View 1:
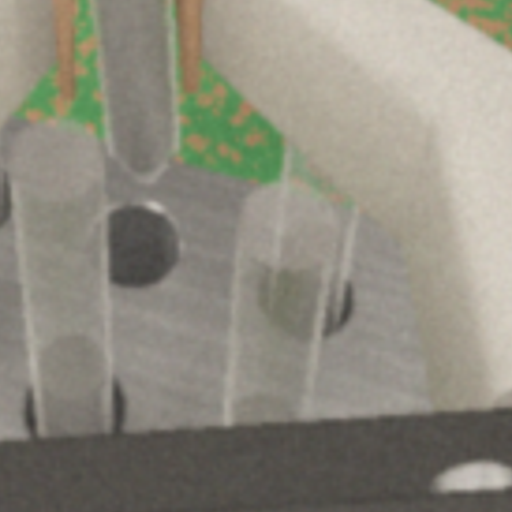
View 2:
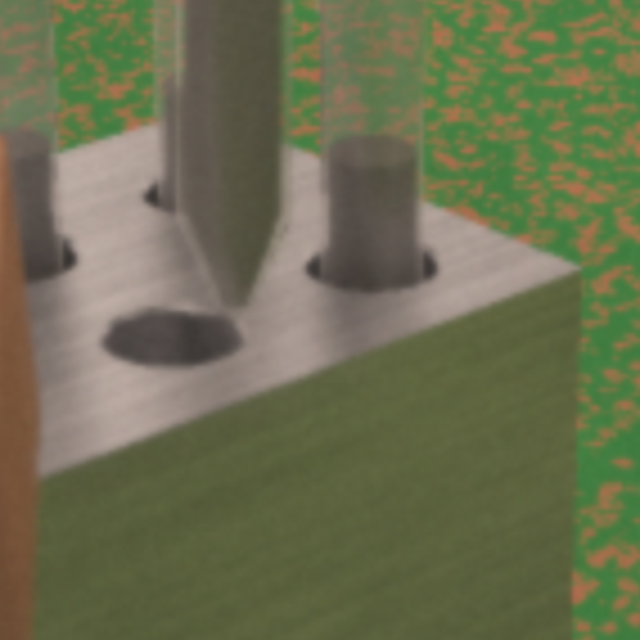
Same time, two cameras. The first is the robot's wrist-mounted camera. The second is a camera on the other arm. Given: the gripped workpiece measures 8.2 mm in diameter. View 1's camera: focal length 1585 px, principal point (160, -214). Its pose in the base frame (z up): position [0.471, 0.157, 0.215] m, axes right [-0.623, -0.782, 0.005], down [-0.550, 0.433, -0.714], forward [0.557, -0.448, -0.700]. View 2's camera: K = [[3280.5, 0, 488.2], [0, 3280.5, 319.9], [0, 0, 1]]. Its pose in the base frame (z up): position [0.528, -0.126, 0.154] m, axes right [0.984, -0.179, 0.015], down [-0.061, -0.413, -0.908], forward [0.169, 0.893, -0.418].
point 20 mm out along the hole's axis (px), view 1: (133, 147)
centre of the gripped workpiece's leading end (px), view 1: (146, 176)
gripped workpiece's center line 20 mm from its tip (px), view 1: (138, 77)
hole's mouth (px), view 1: (134, 243)
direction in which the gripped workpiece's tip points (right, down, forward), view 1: [0.04, 0.70, 0.71]
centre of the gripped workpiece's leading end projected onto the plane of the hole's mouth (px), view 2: (235, 360)
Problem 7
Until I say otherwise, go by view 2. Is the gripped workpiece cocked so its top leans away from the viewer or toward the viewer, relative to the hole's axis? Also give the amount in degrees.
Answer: 3 deg away
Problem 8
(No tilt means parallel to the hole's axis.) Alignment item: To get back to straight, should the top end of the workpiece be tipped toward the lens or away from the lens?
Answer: The top end should be tipped 3° toward the lens.
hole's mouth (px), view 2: (173, 335)
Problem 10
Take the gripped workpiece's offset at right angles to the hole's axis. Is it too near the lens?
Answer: Yes
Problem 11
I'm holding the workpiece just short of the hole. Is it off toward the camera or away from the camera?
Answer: It's off toward the camera.
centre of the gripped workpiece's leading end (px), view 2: (235, 313)
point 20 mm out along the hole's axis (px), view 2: (166, 87)
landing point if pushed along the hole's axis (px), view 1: (146, 194)
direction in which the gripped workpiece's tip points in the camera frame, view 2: [-0.03, 0.93, 0.37]
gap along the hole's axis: 3.8 mm
